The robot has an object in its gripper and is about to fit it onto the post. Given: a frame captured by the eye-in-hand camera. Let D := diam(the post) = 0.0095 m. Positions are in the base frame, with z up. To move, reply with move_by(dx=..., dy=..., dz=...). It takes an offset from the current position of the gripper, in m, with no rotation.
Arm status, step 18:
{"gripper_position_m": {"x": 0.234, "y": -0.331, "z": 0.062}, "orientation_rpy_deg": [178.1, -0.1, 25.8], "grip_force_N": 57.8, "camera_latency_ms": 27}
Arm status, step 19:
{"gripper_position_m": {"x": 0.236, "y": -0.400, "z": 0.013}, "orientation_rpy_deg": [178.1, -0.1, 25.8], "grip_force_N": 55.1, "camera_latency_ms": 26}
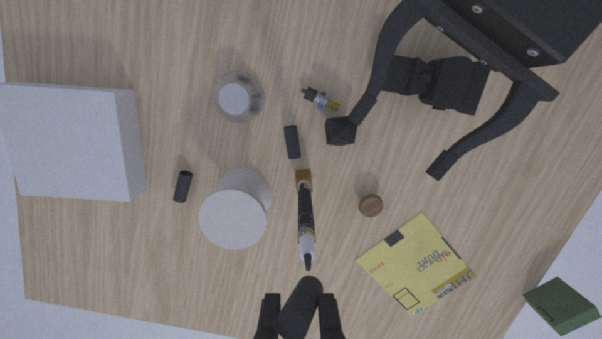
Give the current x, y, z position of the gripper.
{"x": 0.236, "y": -0.400, "z": 0.013}
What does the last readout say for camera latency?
26 ms
